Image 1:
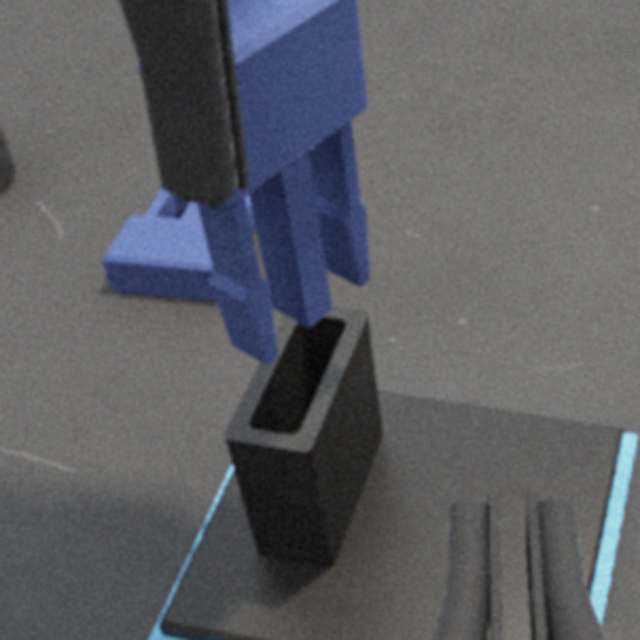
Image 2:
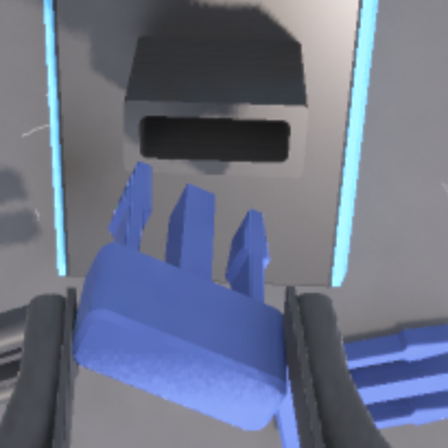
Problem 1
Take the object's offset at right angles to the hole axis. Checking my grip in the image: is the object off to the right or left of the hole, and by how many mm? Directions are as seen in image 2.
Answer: Left, 3.1 mm
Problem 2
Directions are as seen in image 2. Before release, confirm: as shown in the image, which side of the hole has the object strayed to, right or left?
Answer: Left
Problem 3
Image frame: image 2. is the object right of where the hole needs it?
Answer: no
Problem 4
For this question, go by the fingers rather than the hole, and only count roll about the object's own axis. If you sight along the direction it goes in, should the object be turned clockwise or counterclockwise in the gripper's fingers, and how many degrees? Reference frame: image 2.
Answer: Counterclockwise, 24 degrees
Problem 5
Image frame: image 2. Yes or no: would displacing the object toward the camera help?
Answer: Yes
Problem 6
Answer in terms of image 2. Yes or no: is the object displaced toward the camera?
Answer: No
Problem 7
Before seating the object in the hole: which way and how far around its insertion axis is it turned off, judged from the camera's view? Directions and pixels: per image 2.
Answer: clockwise 24°
